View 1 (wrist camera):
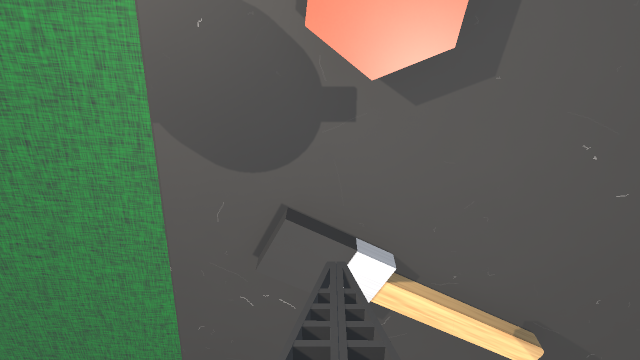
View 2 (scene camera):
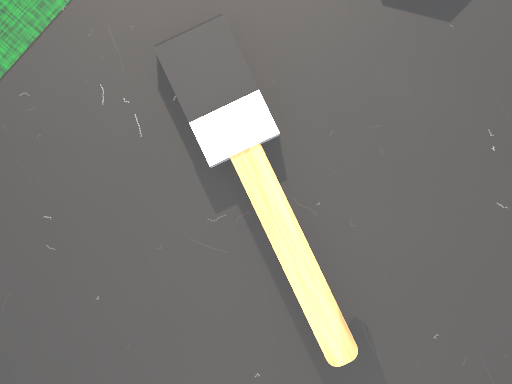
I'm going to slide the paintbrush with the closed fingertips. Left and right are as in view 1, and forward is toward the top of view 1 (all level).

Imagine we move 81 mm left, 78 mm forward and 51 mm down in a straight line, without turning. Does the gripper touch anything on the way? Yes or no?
No
